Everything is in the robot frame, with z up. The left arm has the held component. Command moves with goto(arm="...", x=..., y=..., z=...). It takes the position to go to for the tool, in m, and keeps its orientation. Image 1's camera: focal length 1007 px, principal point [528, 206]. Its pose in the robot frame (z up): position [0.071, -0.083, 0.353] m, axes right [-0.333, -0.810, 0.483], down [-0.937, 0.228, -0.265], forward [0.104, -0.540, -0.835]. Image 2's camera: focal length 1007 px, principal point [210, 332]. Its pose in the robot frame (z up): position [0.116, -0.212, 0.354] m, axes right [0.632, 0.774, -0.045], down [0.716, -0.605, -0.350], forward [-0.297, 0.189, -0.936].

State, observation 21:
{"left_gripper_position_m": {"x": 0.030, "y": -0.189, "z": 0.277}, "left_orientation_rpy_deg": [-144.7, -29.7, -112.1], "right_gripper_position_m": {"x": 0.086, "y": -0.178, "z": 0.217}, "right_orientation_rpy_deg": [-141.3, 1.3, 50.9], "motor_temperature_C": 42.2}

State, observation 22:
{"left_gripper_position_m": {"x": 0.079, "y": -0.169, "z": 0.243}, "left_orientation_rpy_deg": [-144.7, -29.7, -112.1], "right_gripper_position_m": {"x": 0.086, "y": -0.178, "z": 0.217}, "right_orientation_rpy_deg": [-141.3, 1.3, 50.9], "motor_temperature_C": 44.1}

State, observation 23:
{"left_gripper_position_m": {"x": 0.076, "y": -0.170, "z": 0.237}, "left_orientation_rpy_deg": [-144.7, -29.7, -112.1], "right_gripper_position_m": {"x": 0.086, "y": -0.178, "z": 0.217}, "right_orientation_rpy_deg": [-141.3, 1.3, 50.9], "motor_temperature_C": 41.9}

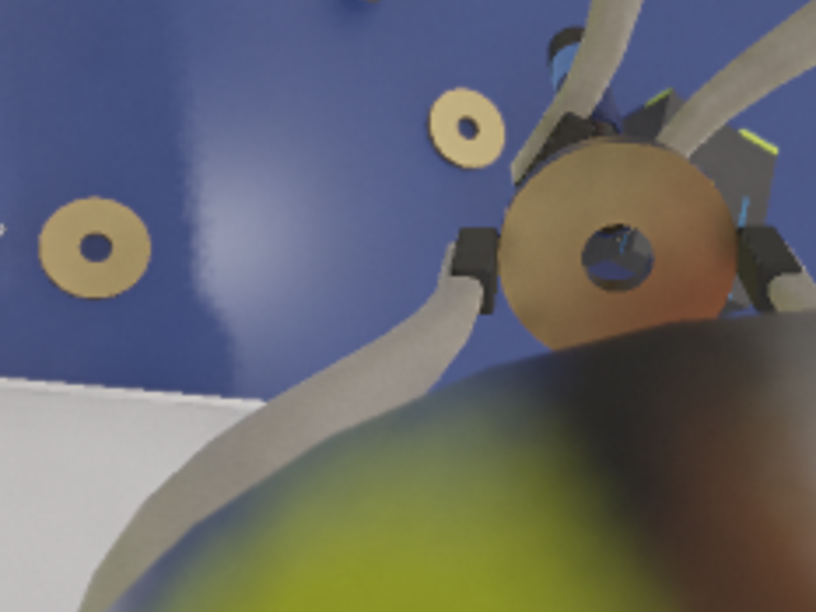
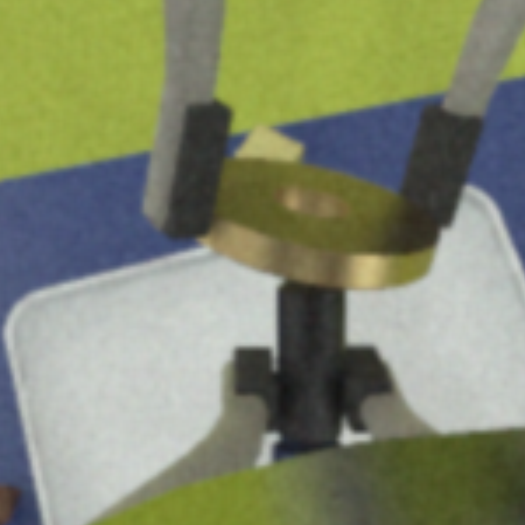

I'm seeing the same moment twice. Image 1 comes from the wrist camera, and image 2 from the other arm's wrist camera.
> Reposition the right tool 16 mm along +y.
goto(arm="right", x=0.086, y=-0.162, z=0.217)
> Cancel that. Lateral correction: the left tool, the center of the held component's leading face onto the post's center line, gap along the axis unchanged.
goto(arm="left", x=0.077, y=-0.170, z=0.238)
